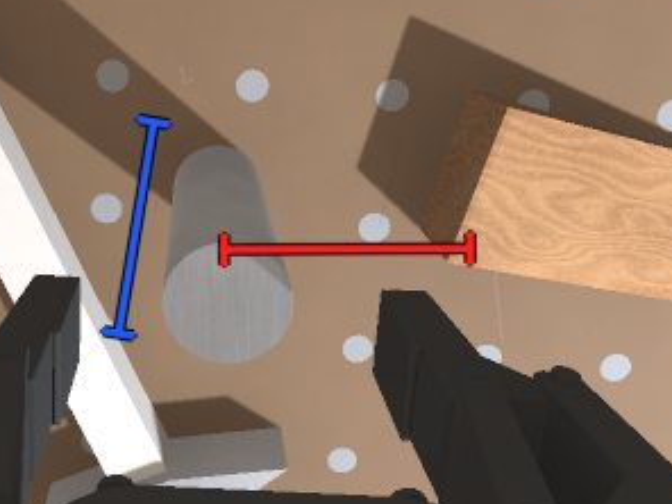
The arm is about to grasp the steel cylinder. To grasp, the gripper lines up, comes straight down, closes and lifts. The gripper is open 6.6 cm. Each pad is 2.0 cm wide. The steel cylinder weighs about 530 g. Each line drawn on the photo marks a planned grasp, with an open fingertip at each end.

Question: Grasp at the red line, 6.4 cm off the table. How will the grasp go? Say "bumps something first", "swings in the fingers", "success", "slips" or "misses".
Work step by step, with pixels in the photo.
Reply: Open fingertips: (224, 249) and (470, 248)
Way in: a finger hits the steel cylinder at (226, 331).
Answer: bumps something first
